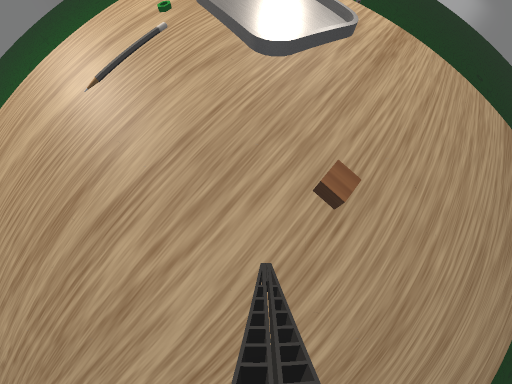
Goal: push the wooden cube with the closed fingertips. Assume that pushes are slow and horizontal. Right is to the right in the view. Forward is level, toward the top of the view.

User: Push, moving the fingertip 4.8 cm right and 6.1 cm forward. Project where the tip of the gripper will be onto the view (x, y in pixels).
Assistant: (329, 182)

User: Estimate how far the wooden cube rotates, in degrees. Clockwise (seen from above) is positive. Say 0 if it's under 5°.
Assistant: 31

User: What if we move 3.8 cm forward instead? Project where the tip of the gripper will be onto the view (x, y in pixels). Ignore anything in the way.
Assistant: (265, 213)

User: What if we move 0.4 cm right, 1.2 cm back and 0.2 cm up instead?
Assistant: (272, 285)

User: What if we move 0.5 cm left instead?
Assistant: (258, 268)
